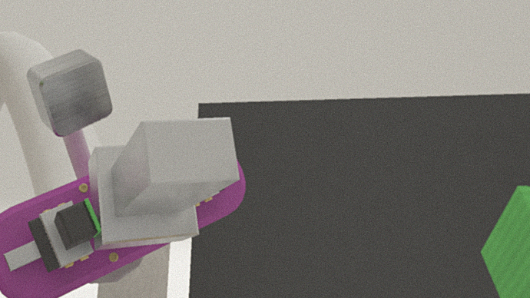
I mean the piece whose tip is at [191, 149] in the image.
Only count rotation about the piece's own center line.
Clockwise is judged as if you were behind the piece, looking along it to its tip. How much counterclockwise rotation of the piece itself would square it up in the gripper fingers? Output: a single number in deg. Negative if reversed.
-19

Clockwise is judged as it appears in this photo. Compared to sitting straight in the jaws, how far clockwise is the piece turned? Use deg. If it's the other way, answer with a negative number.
19

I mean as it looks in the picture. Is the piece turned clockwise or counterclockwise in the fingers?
clockwise

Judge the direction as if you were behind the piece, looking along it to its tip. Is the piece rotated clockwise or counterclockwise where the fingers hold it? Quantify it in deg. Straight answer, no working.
19° counterclockwise
